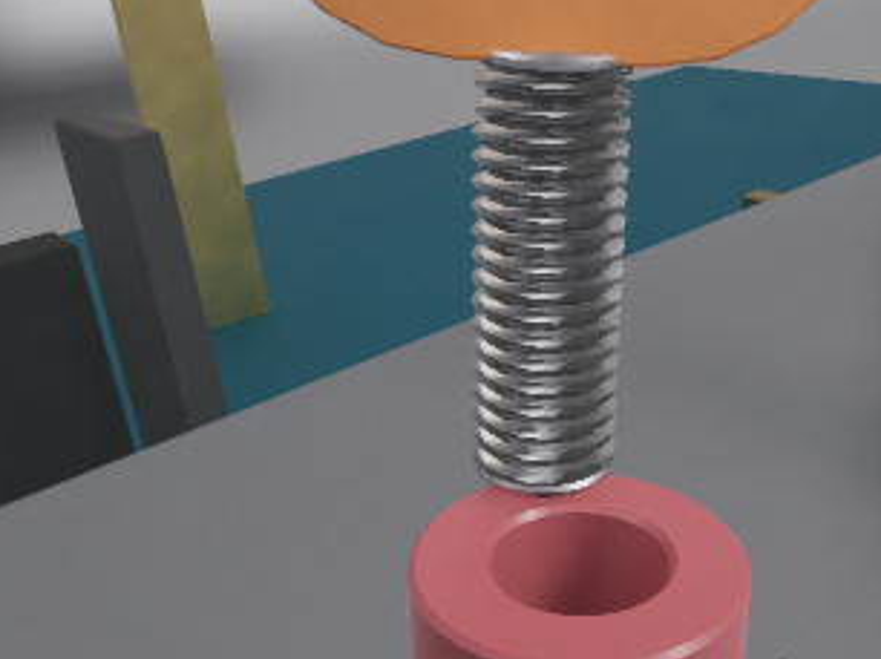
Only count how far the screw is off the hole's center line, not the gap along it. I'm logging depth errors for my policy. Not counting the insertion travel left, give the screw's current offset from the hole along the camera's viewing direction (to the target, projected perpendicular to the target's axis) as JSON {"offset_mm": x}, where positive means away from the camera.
{"offset_mm": 10}
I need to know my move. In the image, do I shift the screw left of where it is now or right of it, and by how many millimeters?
Right of it, 3 mm
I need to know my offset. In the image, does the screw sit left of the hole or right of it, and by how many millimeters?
Left of it, 3 mm
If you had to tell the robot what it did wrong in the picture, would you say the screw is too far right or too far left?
I'd say it's too far left.
